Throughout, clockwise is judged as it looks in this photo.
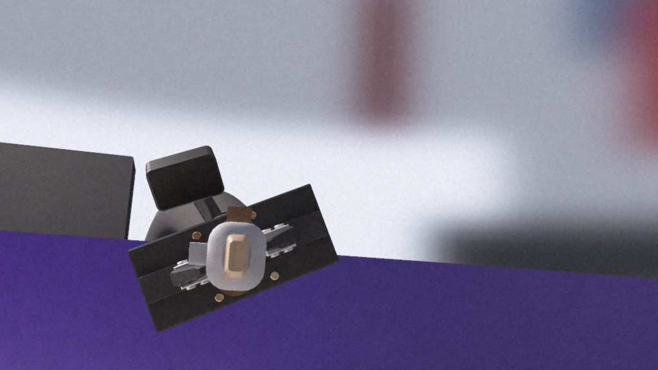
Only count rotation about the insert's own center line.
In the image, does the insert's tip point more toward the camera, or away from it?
Toward

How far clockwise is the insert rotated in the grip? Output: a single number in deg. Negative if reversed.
25
